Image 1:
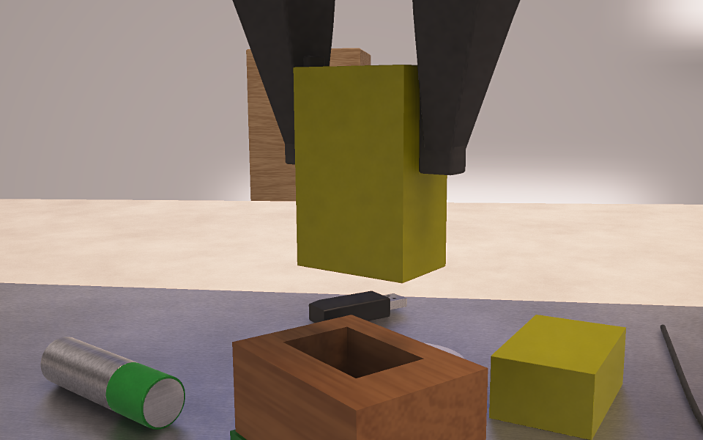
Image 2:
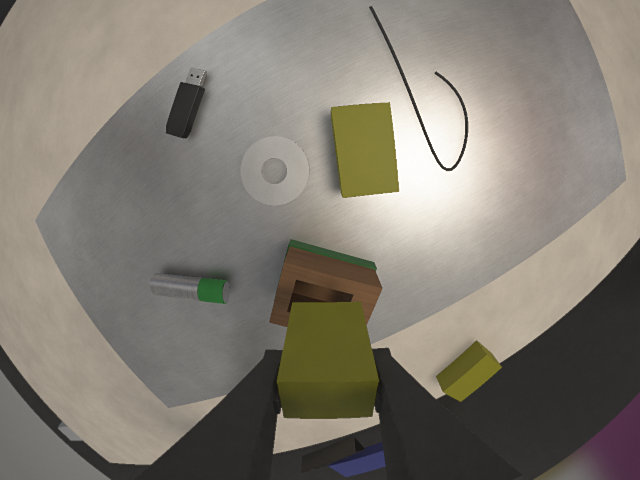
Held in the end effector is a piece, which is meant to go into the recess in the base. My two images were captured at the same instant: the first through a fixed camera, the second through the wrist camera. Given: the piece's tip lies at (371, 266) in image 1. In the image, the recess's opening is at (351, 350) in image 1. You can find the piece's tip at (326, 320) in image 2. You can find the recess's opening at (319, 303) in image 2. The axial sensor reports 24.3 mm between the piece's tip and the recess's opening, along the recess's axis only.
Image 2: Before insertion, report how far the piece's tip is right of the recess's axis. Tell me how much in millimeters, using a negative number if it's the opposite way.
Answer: +4.1
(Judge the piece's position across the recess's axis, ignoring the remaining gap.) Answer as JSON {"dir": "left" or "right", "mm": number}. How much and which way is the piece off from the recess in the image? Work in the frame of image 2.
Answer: {"dir": "right", "mm": 4.1}
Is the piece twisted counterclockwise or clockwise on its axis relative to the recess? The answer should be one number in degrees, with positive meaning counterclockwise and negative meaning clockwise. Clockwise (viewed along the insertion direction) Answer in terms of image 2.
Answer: +17
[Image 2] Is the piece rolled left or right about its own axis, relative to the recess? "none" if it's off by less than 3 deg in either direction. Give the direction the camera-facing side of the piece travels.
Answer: left
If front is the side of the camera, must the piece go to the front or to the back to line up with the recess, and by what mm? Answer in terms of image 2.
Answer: To the back, 4.1 mm.
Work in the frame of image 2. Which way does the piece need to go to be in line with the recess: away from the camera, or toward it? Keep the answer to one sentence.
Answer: It needs to go away from the camera.
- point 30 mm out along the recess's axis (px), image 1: (350, 246)
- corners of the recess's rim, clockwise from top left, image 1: (282, 342), (347, 326), (424, 358), (355, 378)
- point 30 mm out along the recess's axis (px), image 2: (318, 333)
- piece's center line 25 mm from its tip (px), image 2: (327, 351)
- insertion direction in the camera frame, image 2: [0.01, -0.30, 0.95]
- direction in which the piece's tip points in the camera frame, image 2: [0.01, -0.30, 0.95]
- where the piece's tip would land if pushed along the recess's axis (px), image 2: (326, 297)
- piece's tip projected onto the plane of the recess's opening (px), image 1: (371, 349)
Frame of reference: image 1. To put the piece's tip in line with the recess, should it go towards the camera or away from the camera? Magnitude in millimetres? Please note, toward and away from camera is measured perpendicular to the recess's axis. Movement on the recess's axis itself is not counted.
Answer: 0.8 mm towards
